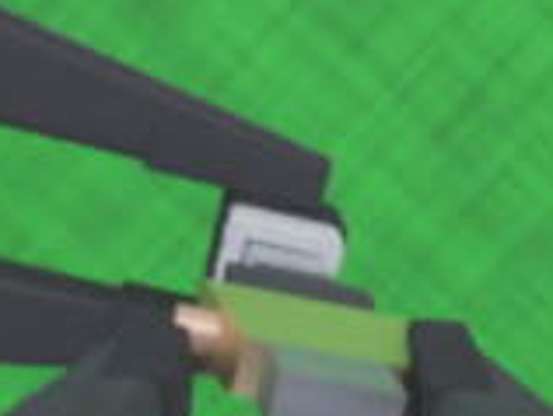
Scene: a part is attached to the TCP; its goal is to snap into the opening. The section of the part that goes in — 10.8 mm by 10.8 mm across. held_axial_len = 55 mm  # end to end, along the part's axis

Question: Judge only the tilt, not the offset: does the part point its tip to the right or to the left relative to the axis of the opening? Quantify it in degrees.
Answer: 4.9° left
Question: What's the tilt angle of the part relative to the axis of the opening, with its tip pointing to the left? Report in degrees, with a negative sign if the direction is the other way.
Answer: 4.9
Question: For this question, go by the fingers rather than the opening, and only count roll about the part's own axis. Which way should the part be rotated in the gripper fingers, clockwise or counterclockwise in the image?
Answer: Counterclockwise
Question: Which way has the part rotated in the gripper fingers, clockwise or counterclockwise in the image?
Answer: Clockwise
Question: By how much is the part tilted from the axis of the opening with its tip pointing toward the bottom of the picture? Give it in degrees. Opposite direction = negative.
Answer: -1.1
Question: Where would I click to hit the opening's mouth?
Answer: (274, 284)
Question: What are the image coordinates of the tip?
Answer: (276, 286)
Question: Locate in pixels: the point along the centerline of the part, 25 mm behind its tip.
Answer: (299, 335)
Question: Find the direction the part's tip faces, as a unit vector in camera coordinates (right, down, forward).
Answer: [-0.14, -0.19, 0.97]
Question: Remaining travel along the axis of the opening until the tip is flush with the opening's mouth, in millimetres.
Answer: Hard to tell when looking along the axis: roughly 0 to 6 mm. A look from the side would settle it.
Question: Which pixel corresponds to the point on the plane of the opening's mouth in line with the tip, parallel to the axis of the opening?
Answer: (275, 283)
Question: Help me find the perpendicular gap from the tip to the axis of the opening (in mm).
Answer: 0
